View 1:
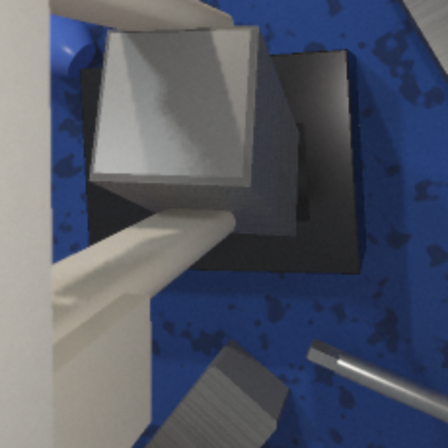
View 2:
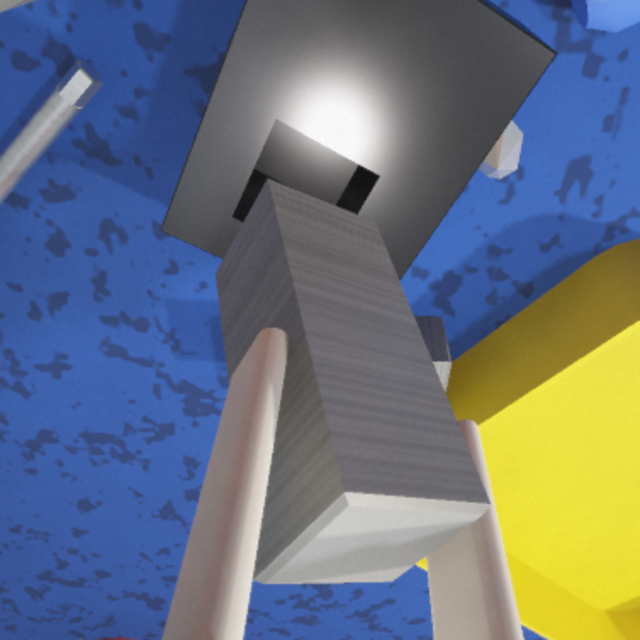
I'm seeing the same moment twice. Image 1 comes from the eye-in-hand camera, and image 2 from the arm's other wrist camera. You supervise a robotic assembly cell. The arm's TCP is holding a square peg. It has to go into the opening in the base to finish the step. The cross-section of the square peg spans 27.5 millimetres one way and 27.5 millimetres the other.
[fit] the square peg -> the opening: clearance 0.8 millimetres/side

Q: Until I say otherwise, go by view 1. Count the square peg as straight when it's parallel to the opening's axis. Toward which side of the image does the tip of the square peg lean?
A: Left

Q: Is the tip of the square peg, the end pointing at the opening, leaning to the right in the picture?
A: No

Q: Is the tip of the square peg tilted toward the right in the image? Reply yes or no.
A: no

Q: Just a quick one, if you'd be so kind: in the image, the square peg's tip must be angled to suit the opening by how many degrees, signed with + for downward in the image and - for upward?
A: -18°

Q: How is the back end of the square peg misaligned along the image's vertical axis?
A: Tilted up

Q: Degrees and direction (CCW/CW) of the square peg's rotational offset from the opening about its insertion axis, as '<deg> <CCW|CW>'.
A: 3 CW

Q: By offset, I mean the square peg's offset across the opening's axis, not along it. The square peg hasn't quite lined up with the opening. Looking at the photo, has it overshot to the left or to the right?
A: It has overshot to the right.

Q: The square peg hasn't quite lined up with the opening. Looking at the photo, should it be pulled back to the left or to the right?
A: It should be pulled back to the left.
